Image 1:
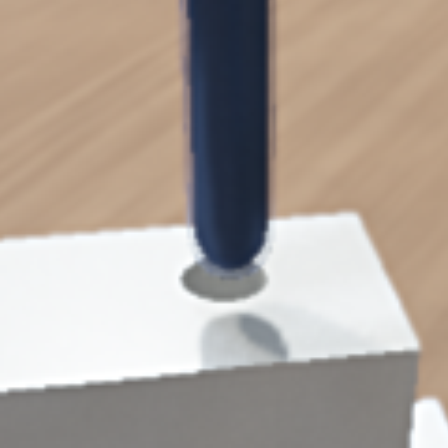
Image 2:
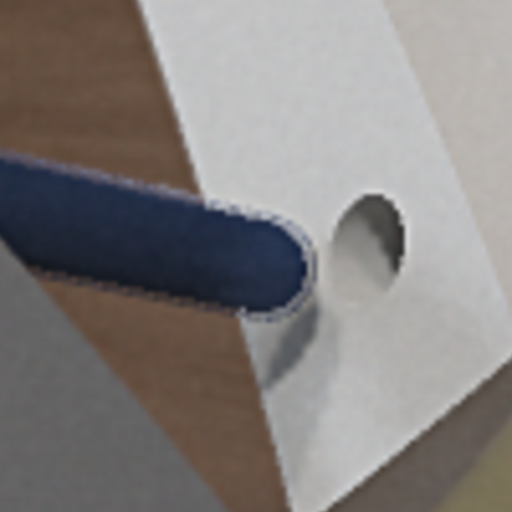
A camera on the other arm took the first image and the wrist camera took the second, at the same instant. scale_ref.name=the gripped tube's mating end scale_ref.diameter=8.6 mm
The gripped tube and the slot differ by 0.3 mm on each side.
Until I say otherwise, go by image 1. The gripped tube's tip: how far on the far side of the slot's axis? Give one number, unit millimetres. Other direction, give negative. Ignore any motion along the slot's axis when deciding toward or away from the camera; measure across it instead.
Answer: -4.3
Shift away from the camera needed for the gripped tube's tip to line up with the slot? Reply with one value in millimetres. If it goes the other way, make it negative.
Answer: 4.3
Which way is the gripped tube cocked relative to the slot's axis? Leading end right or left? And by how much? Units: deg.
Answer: 0 degrees
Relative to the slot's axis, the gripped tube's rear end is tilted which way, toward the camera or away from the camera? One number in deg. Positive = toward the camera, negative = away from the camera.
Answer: 0
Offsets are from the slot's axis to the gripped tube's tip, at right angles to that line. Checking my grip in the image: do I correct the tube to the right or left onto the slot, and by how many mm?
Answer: Left, 0.7 mm
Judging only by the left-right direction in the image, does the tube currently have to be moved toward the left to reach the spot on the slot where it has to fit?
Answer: Yes
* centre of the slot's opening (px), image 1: [224, 278]
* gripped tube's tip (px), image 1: [231, 271]
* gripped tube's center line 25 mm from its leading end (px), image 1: [228, 32]
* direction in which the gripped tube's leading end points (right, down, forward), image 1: [-0.05, 0.78, 0.62]
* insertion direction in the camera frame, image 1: [-0.05, 0.78, 0.62]
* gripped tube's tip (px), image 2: [303, 275]
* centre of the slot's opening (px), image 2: [366, 250]
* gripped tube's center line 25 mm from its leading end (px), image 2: [56, 222]
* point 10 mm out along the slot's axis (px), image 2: [275, 229]
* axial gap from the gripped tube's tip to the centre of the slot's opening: 3.5 mm
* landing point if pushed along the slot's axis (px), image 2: [333, 282]
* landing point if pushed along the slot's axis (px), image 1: [231, 301]
